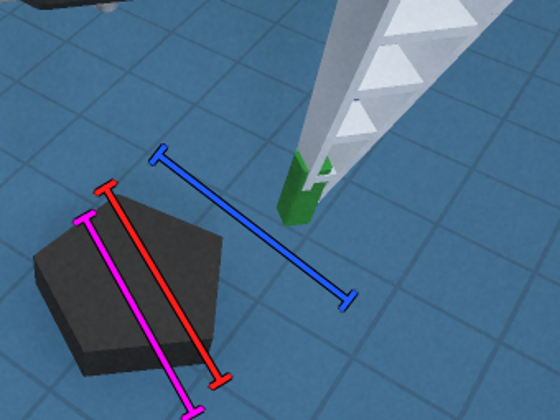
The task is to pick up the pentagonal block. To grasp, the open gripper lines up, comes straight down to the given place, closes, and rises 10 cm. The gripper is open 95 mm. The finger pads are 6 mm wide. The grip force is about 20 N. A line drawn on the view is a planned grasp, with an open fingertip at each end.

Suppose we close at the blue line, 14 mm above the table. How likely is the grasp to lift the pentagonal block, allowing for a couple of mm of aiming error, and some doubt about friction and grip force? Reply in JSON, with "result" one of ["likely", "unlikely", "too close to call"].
{"result": "unlikely"}
